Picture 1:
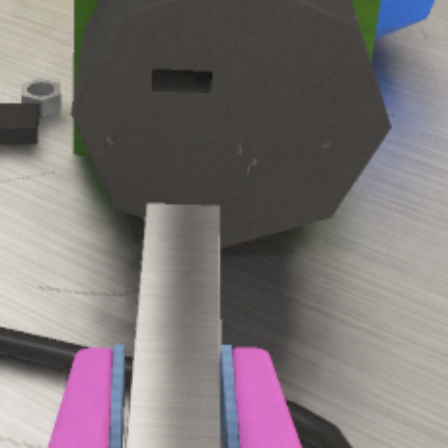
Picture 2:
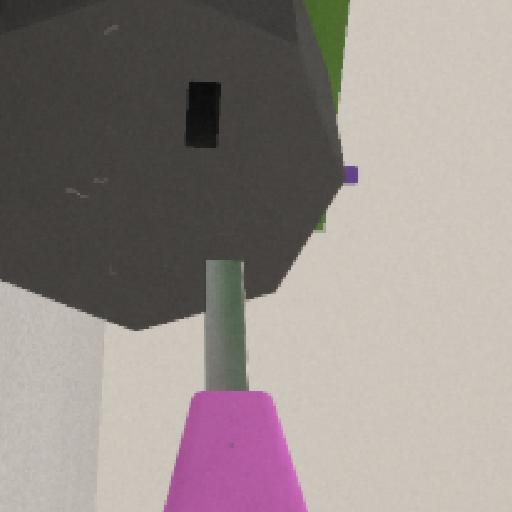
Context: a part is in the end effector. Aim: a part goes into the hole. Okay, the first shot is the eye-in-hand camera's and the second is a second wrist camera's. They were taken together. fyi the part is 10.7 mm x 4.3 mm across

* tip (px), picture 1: (182, 216)
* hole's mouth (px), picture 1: (181, 81)
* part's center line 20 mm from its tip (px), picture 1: (179, 308)
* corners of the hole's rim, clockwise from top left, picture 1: (152, 68), (212, 71), (210, 93), (151, 90)
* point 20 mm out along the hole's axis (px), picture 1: (182, 139)
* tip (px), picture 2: (223, 298)
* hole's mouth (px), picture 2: (203, 115)
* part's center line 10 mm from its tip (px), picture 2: (224, 351)
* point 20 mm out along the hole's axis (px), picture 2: (202, 187)
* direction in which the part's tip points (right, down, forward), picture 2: [0.00, -0.42, 0.91]
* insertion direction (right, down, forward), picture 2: [0.00, -0.45, 0.89]
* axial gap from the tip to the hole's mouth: 45 mm
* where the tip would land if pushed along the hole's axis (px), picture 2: (220, 115)
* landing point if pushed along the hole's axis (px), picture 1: (181, 69)

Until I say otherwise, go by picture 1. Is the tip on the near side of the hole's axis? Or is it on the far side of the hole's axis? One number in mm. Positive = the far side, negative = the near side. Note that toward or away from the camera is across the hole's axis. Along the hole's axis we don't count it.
-2

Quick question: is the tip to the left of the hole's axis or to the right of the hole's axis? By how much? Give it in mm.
0 mm

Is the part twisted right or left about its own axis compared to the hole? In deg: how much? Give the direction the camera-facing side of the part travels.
2.4 degrees left

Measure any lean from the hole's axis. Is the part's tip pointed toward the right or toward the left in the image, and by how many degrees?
Toward the right, 1.6°

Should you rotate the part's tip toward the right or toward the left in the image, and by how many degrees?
Toward the left, 1.6°

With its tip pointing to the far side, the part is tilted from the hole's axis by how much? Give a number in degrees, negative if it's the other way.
0.1
